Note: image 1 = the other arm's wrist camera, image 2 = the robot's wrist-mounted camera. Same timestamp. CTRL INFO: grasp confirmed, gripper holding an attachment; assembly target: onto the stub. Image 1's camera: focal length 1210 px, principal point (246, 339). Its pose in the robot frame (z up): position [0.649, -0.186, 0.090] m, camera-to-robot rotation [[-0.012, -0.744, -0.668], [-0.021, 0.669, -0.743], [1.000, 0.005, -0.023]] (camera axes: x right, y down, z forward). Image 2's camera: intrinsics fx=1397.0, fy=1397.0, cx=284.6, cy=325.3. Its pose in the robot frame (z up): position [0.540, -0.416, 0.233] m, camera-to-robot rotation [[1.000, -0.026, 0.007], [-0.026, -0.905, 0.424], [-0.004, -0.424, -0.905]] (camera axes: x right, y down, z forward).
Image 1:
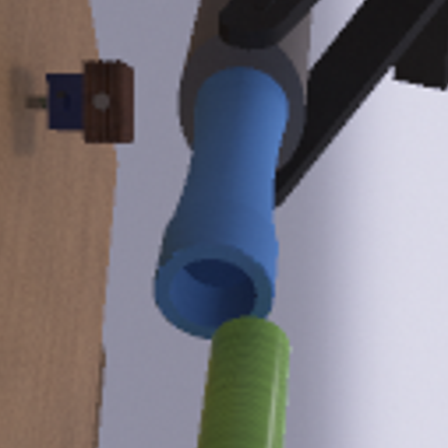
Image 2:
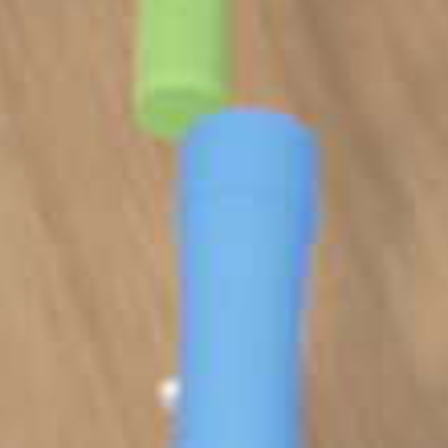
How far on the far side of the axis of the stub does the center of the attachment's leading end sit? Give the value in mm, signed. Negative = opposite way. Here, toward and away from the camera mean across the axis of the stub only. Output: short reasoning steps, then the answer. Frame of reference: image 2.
Image 2: leading end at (247, 149), stub at (180, 113)
Image 1: leading end at (213, 294), stub at (250, 346)
Let g be the gap along the axis, d the offset away from image 2's camera, and s the offset to the right in image 2
s ≈ 8.5 mm
In image 2 it looks 4.4 mm out along the axis: 0.8 g + 0.6 d - 0.02 s = 4.4
In image 1 it looks -6.1 mm across the axis (right is positive): -0.99 d - 0.13 s = -6.1
Solving: g = 1.9 mm, d = 5.0 mm
So: +5.0
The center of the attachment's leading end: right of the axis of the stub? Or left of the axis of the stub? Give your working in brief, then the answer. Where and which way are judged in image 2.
Leading end at (247, 149), stub at (180, 113)
Gap along the axis ≈ 1.9 mm
Pushed straight on, it lands at (247, 137)
Its miss has a component of 67.0 px right
Scale that way ≈ 7.88 px/mm
Offset = 67.0 / 7.88 = 8.5 mm
So: Right
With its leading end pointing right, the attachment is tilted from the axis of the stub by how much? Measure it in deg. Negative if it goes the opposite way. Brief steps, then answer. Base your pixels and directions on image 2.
Leading end at (247, 149)
30 mm back along its center line: (238, 358)
If it were straight, that would be at (250, 358)
The difference has a component of 12.5 px left
At about 8.46 px/mm, that's 12.5 / 8.46 = 1.5 mm
Its tail end leans asin(1.5 / 30) = 3° that way, so its leading end points right
So: +3
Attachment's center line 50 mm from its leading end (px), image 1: (239, 124)
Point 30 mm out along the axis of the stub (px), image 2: (177, 324)
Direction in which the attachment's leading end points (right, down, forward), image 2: [0.02, -0.88, 0.47]
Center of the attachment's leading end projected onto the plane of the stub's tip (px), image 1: (212, 302)
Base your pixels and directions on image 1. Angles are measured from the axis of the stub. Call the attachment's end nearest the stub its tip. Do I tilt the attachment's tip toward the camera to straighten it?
No.
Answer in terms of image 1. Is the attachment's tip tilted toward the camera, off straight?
Yes.
